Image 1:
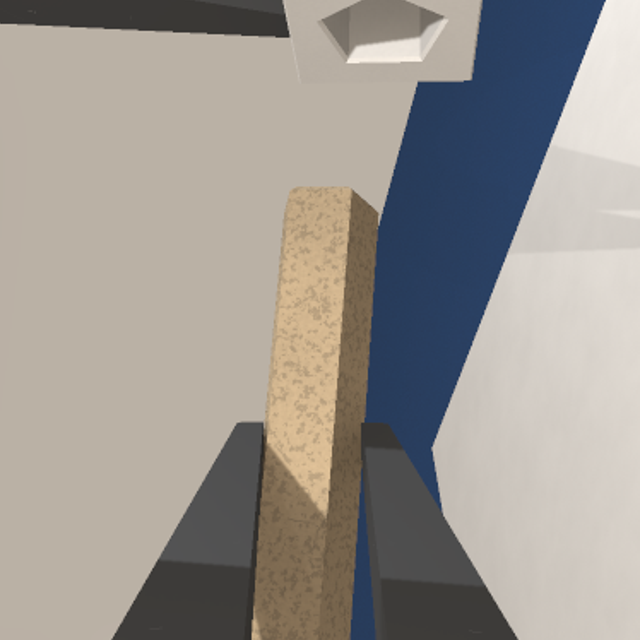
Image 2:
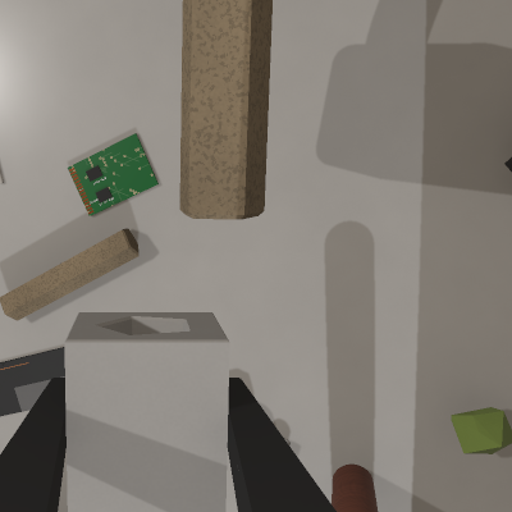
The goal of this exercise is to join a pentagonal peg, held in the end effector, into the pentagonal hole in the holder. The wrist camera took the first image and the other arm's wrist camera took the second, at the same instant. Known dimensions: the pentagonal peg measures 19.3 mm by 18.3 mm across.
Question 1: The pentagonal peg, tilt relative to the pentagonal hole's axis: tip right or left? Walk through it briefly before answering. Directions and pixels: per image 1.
Tip at [328, 201]
50 mm back along its center line: [308, 453]
If it were straight, that would be at [320, 453]
The difference has a component of 12.4 px left
At about 5.42 px/mm, that's 12.4 / 5.42 = 2.3 mm
Its rear end leans asin(2.3 / 50) = 3° that way, so its tip points right
Answer: right
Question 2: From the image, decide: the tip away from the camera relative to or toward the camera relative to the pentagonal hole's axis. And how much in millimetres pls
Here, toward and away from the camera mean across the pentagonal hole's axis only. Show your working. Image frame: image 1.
Image 1: tip at [328, 201], pentagonal hole at [382, 32]
Image 2: tip at [220, 216], pentagonal hole at [146, 324]
Let g be the gap along the axis, d the offset away from image 1's camera, and s the offset to the right in image 1
s ≈ -9.6 mm
In image 1 it looks 31.7 mm out along the axis: 0.84 g + 0.54 d + 0.02 s = 31.7
In image 2 it looks 16.5 mm across the axis (right is positive): 1.0 d + 0.05 s = 16.5
Solving: g = 27.1 mm, d = 17.0 mm
Answer: away, 17.0 mm
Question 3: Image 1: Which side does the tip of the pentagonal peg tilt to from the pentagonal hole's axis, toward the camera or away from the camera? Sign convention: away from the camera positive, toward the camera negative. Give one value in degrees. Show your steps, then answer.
Tip at [328, 201]
50 mm back along its center line: [308, 453]
If it were straight, that would be at [320, 453]
The difference has a component of 0.2 px away from the camera
At about 0.79 px/mm, that's 0.2 / 0.79 = 0.3 mm
Its rear end leans asin(0.3 / 50) = 0° that way
Answer: 0
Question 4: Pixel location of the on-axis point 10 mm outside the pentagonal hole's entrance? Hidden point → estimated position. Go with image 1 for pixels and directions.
[382, 80]
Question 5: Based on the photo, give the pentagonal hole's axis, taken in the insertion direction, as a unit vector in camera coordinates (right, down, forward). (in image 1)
[0.04, -0.97, 0.25]
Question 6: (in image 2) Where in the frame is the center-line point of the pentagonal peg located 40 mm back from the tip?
[225, 26]
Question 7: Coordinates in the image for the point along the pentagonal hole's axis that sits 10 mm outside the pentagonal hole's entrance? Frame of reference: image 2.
[146, 284]
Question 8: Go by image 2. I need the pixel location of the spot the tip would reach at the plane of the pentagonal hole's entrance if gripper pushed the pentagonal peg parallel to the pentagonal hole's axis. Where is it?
[217, 333]
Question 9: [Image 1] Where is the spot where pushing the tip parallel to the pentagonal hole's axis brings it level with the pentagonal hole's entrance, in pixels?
[332, 79]
